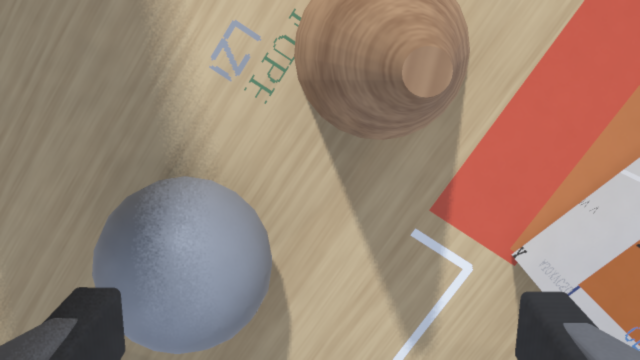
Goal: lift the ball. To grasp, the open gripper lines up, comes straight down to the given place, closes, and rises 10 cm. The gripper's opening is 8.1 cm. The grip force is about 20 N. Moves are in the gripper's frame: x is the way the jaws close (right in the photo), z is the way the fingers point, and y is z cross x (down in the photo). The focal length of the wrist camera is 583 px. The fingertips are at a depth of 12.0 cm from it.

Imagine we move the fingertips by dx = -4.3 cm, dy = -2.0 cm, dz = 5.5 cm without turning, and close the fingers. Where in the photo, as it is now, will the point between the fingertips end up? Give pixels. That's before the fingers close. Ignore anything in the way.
(171, 166)

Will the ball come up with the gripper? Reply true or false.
false
